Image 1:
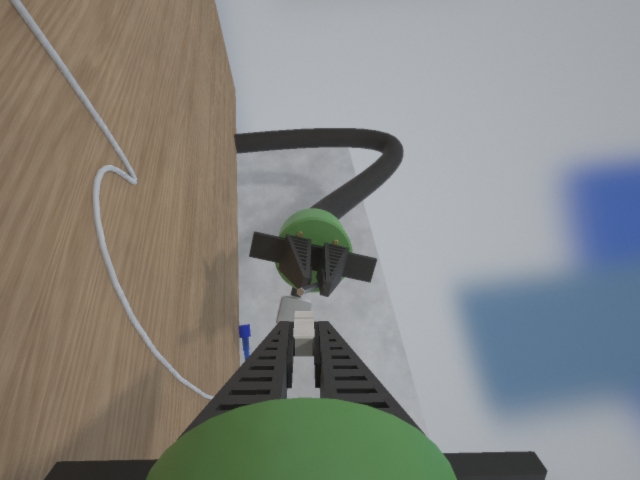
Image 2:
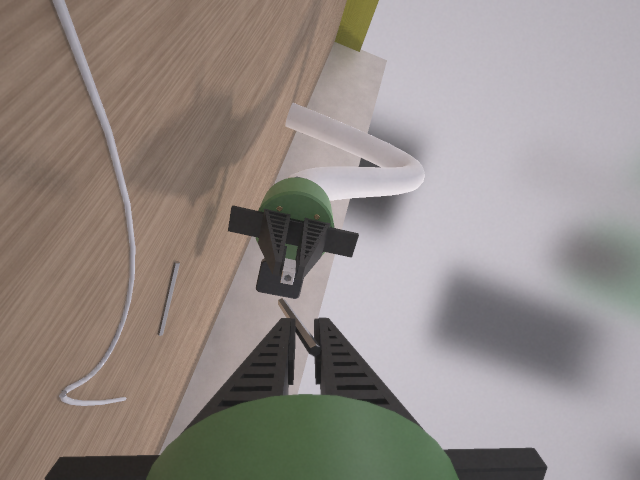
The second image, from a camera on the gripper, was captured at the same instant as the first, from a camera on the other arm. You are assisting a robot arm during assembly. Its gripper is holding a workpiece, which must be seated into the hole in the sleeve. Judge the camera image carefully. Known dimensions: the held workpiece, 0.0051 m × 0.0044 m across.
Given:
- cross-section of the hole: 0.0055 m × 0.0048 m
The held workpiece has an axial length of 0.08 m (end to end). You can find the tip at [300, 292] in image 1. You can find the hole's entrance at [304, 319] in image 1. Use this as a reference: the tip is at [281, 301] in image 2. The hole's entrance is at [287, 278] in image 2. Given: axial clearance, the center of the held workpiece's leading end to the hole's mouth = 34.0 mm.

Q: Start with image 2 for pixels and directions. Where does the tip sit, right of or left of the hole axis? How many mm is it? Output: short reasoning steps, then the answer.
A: Tip at [281, 301], hole at [287, 278]
Gap along the axis ≈ 34.0 mm
Pushed straight in, it lands at [284, 277]
Its miss has a component of 3.0 px left
Scale that way ≈ 1.46 px/mm
Offset = 3.0 / 1.46 = 2.1 mm
Answer: Left, 2.1 mm
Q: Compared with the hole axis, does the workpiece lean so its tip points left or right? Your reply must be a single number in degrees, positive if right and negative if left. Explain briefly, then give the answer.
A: Tip at [281, 301]
50 mm back along its center line: [298, 326]
If it were straight, that would be at [274, 356]
The difference has a component of 20.4 px right
At about 2.2 px/mm, that's 20.4 / 2.2 = 9.3 mm
Its tail end leans asin(9.3 / 50) = 11° that way, so its tip points left
Answer: -11
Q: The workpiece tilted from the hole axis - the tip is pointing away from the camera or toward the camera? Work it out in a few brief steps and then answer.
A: Tip at [281, 301]
50 mm back along its center line: [298, 326]
If it were straight, that would be at [274, 356]
The difference has a component of 27.6 px toward the camera
At about 1.88 px/mm, that's 27.6 / 1.88 = 14.7 mm
Its tail end leans asin(14.7 / 50) = 17° that way, so its tip points away from the camera
Answer: Away
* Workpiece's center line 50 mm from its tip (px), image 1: [312, 287]
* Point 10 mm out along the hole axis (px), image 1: [304, 310]
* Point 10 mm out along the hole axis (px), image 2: [287, 284]
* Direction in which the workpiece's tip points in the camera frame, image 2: [-0.26, -0.05, 0.96]
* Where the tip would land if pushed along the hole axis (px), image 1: [299, 319]
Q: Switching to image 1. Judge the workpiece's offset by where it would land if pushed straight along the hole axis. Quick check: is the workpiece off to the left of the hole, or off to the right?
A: It's off to the left.
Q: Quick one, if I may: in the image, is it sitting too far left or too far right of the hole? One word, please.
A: left
